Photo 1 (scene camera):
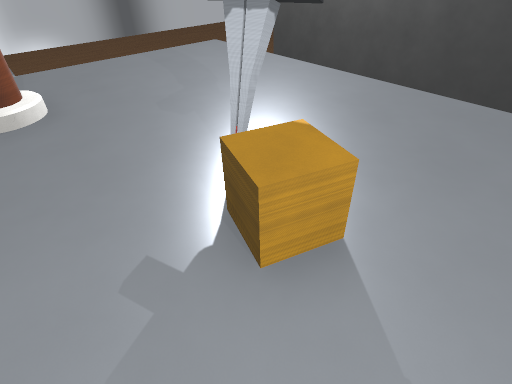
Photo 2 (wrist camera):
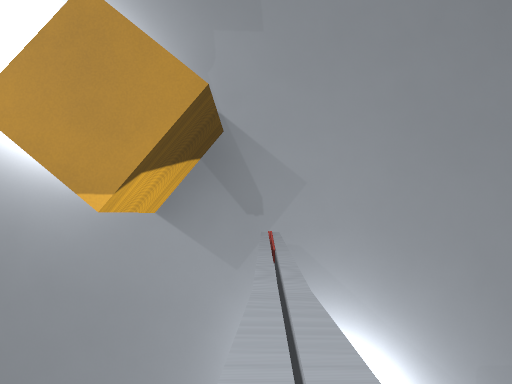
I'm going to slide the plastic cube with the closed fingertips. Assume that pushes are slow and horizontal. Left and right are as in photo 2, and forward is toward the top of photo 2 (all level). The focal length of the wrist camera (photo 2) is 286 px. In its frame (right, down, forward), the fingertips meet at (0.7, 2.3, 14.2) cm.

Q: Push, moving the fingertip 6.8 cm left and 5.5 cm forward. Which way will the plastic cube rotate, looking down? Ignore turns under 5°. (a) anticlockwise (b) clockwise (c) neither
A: c

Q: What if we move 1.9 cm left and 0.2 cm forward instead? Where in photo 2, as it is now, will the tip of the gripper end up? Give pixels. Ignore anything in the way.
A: (231, 233)

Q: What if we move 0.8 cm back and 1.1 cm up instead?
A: (271, 256)
